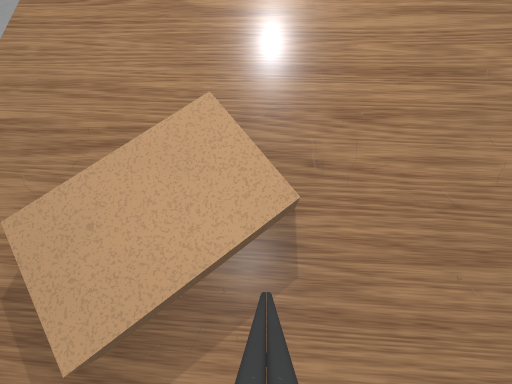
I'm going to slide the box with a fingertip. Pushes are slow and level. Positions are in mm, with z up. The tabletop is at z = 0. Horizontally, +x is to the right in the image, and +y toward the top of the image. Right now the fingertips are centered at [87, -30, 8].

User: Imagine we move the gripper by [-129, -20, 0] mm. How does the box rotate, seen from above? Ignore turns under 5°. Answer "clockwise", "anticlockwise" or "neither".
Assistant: clockwise

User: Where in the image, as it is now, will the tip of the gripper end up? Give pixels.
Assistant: [62, 328]

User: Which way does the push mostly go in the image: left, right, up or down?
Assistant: left
